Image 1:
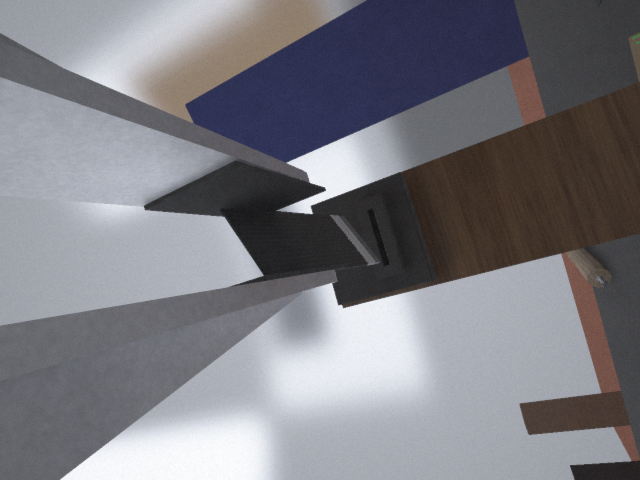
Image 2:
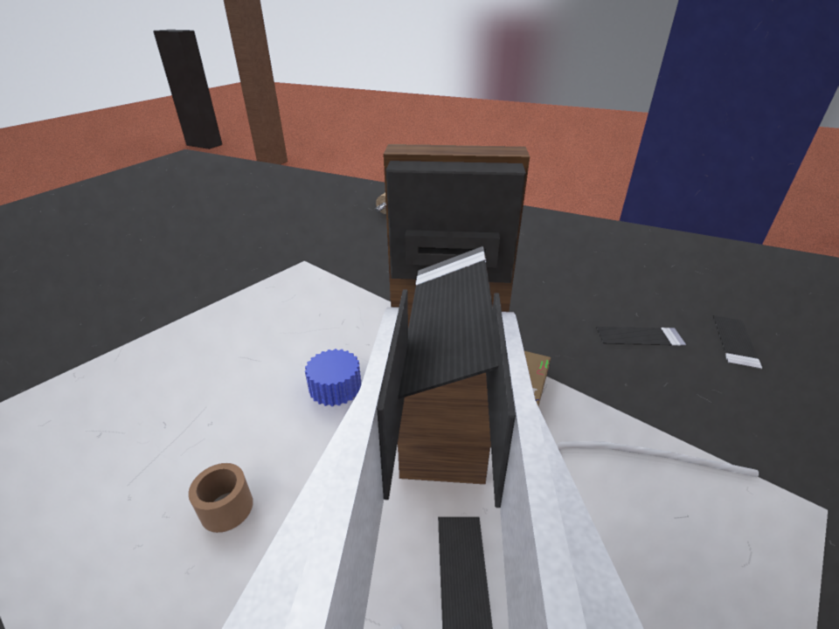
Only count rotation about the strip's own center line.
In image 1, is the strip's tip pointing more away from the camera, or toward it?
Away
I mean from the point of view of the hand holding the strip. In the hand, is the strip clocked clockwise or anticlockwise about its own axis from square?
Anticlockwise
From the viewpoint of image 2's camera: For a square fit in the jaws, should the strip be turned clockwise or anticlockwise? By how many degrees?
Clockwise, 24 degrees
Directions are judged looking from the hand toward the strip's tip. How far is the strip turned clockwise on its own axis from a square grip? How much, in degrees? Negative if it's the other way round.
-24
